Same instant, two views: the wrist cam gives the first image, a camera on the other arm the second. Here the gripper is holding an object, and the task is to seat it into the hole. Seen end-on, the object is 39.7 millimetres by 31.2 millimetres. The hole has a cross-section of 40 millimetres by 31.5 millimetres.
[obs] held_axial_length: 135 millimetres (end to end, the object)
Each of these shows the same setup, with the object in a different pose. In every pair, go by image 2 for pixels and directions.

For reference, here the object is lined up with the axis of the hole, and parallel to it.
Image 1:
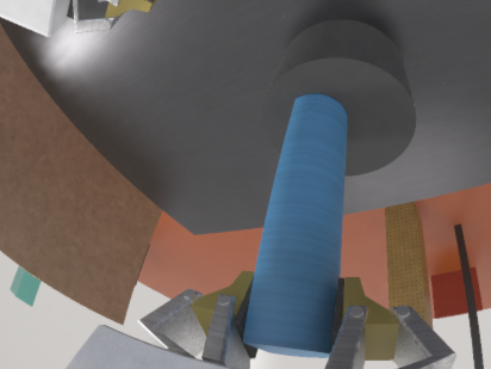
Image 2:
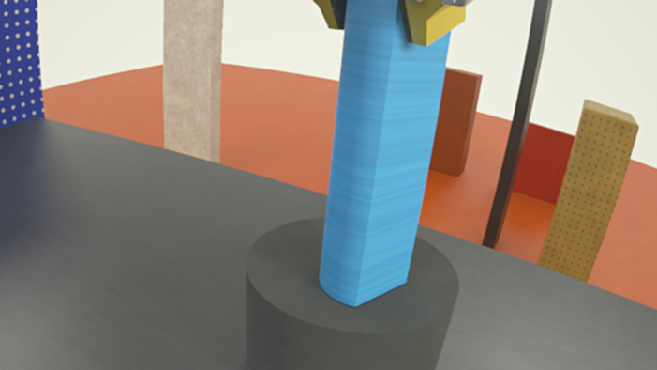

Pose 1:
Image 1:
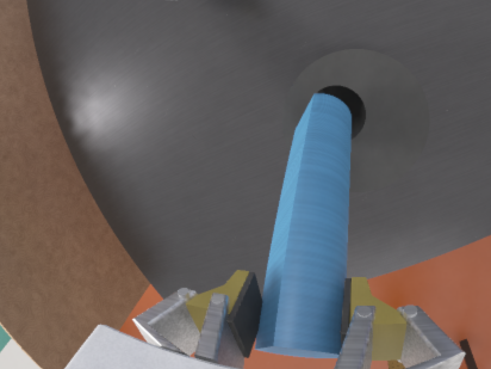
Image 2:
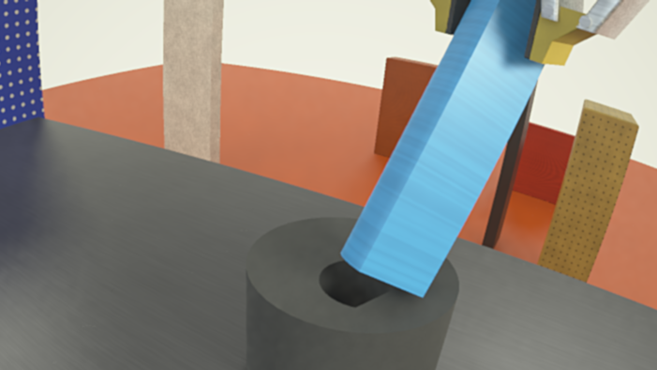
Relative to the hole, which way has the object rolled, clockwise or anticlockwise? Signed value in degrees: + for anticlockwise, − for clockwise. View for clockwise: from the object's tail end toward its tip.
-30
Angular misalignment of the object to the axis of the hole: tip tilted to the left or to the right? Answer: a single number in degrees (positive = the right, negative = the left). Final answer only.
-19
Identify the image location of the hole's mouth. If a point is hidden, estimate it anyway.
[363, 282]
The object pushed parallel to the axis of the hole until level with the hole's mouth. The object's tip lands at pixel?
[378, 292]

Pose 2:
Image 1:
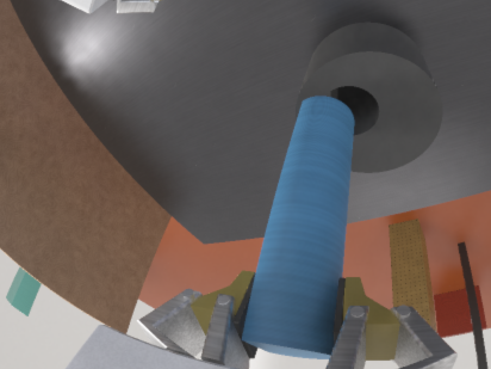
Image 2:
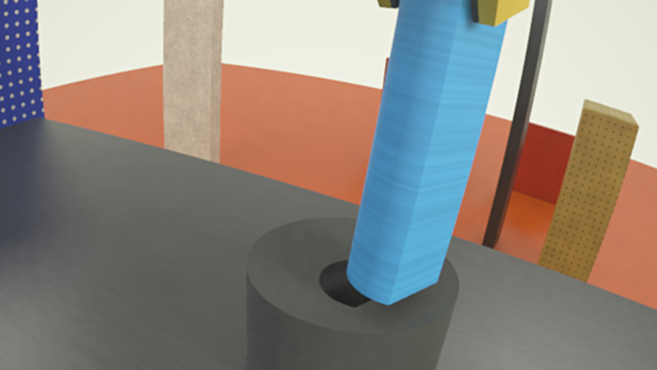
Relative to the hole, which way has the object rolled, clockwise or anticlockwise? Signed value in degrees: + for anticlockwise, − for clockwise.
1
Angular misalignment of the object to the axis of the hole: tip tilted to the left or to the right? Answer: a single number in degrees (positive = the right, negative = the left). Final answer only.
-3
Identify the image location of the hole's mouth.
[363, 282]
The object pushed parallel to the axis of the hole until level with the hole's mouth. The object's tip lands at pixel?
[389, 300]

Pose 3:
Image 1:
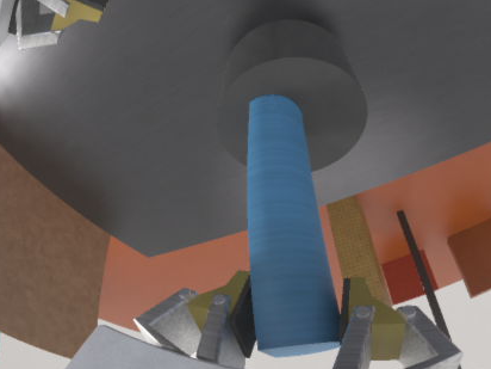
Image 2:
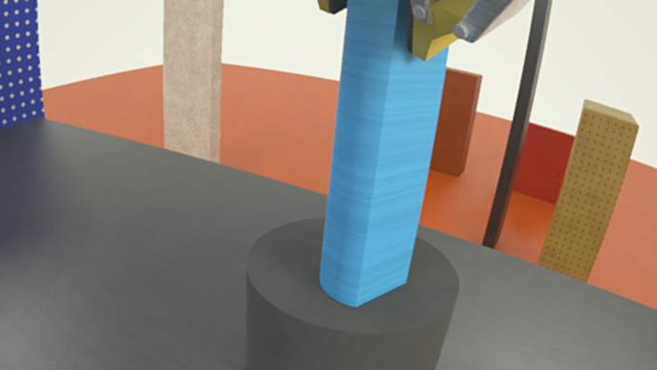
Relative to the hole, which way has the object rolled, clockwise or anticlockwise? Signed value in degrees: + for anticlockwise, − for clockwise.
0
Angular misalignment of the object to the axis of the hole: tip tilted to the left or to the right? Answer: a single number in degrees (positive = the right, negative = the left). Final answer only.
0
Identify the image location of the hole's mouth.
[363, 282]
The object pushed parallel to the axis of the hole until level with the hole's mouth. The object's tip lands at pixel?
[363, 282]

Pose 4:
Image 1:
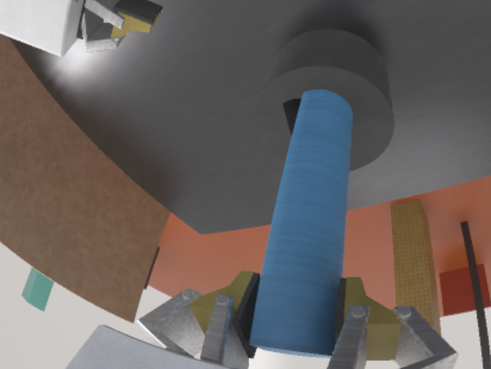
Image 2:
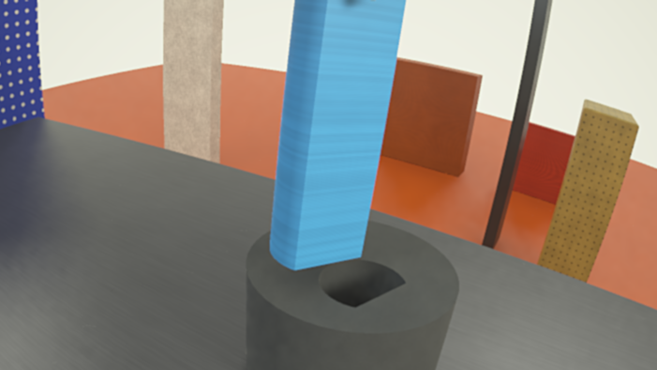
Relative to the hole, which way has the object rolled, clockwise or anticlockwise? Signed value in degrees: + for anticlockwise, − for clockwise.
-11
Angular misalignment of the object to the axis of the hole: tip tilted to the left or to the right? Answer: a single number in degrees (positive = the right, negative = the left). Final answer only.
-2
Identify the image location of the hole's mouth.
[363, 282]
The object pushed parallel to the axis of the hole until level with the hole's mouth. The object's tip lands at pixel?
[313, 276]

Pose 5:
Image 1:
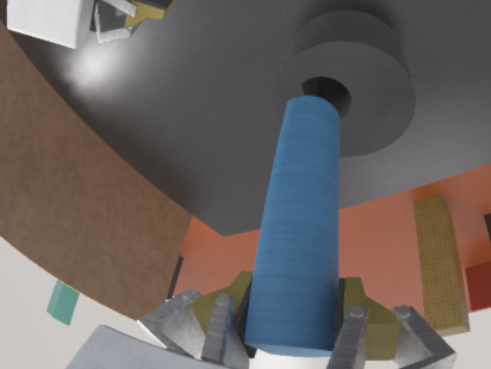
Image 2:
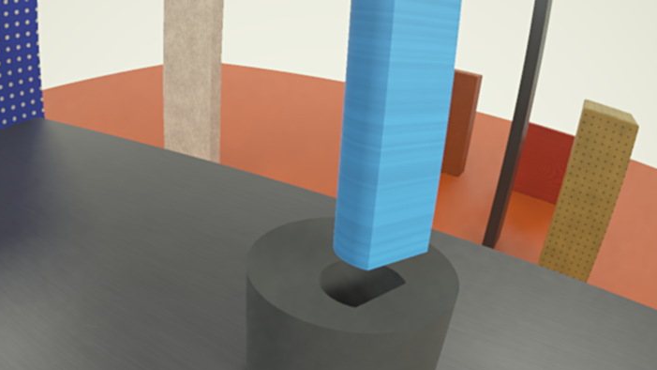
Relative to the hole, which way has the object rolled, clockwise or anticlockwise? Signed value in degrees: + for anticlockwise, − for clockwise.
-7
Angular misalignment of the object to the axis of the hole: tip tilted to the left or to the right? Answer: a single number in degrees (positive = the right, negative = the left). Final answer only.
2
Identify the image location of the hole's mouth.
[363, 282]
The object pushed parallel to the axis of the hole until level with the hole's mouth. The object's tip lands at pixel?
[373, 290]
